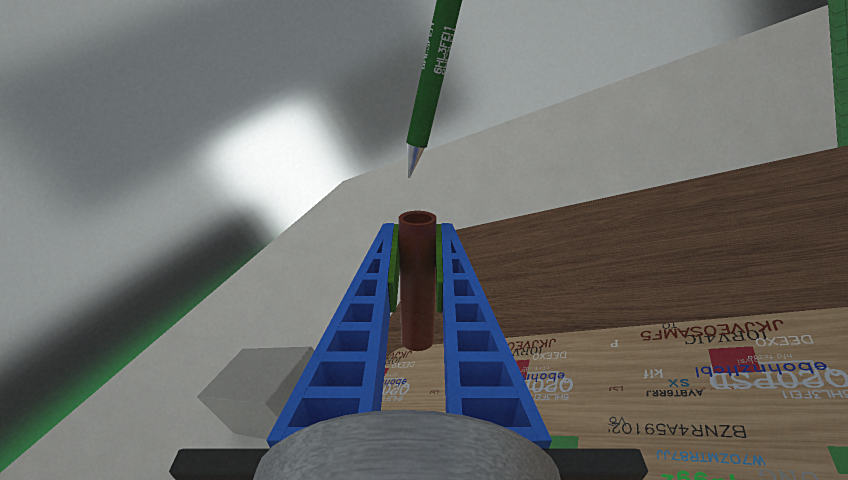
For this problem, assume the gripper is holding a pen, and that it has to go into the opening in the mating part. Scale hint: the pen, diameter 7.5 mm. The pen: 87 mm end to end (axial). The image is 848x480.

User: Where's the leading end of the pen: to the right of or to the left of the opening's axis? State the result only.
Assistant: Left
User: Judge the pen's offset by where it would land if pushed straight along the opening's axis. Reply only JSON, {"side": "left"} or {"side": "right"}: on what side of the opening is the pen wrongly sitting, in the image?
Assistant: {"side": "left"}
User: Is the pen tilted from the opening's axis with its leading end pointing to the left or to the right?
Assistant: Left
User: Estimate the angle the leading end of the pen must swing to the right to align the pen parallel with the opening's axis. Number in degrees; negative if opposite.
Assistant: 13
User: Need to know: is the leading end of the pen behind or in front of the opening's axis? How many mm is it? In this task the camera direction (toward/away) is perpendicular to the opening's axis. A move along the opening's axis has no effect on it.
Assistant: 6.4 mm in front
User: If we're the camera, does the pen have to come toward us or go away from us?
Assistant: away from us
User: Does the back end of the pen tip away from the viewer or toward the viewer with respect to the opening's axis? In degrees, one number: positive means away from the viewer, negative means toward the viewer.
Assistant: -3
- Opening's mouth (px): (417, 217)
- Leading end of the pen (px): (409, 177)
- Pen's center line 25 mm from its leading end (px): (424, 108)
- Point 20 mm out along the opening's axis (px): (417, 168)
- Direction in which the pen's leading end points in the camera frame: [-0.23, 0.86, 0.45]
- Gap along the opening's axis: 18.2 mm
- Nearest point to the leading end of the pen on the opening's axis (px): (417, 172)
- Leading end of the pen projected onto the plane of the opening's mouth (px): (409, 223)
